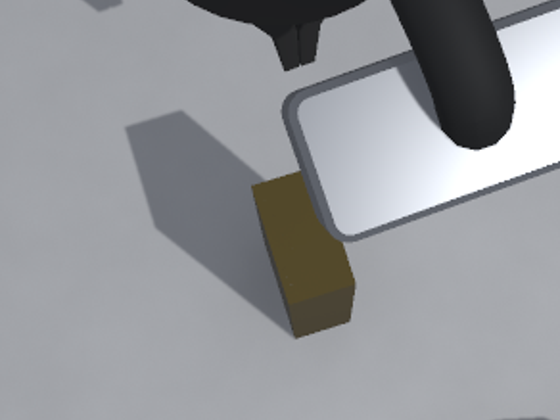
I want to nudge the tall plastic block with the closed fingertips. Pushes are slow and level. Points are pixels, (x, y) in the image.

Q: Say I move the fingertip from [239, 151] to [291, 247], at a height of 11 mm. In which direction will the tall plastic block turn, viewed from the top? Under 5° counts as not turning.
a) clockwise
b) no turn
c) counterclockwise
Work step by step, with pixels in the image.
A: In the image, it goes mostly down.
The center of mass is at [305, 260]. Projected to the push's height, it's at [306, 276].
The push's line passes through the center of mass.
Pushing down, through the center of mass, slides it with almost no turn.
Answer: b
